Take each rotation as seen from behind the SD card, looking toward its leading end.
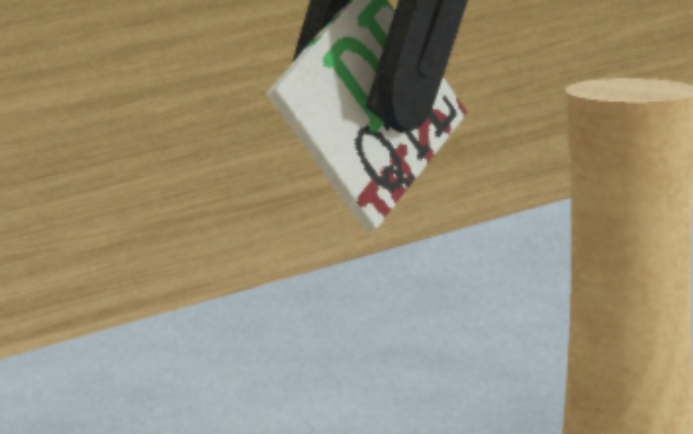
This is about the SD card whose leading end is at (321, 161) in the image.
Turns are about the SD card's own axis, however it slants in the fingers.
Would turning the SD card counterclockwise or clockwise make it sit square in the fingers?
counterclockwise
